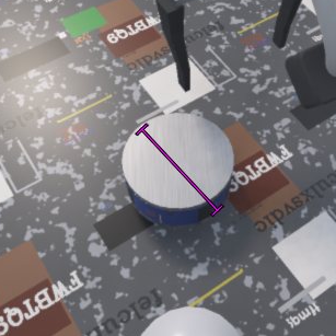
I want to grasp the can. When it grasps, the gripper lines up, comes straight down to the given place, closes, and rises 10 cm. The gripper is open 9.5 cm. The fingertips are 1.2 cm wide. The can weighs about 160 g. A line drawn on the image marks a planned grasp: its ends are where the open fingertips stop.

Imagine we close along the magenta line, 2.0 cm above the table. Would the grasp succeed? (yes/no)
yes
